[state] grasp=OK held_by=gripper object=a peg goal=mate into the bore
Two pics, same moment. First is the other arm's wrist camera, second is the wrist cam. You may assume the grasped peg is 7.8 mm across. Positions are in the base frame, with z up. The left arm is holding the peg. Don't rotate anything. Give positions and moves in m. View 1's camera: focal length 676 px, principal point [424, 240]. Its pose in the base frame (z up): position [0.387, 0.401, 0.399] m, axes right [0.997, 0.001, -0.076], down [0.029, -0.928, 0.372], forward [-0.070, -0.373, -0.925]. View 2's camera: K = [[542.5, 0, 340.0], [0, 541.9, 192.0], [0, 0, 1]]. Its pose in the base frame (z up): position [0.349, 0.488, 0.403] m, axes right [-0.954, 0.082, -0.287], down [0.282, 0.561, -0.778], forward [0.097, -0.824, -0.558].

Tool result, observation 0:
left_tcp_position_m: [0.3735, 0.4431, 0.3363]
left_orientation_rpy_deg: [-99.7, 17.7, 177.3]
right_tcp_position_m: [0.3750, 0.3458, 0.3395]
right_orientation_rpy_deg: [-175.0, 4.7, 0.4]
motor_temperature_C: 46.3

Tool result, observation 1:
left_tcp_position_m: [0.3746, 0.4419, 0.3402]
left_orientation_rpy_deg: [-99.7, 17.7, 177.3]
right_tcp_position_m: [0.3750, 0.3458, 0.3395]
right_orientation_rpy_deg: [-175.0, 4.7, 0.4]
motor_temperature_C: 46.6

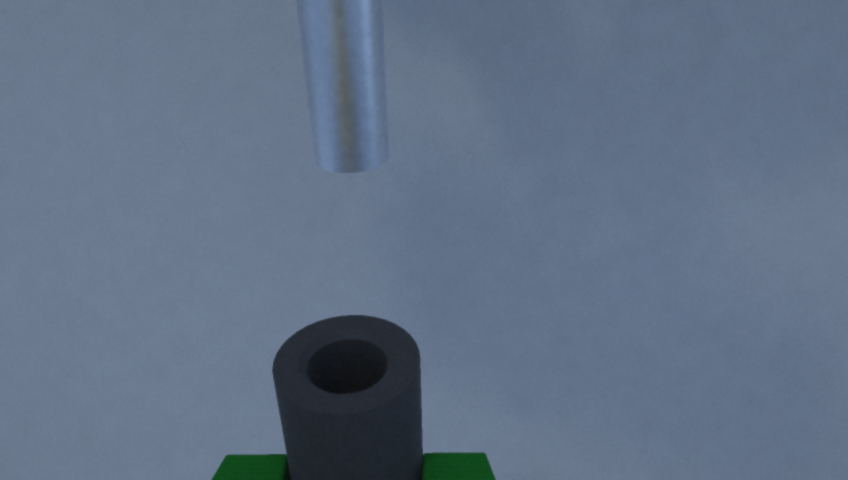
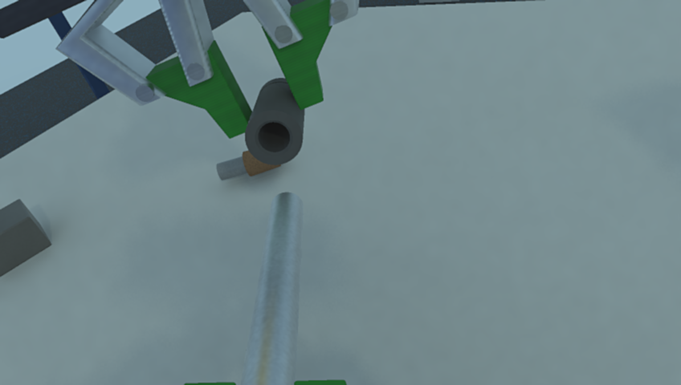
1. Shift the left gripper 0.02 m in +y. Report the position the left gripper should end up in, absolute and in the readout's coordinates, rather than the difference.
[0.3746, 0.4619, 0.3402]

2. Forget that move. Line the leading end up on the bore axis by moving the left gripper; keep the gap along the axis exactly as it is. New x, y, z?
[0.3749, 0.4400, 0.3519]
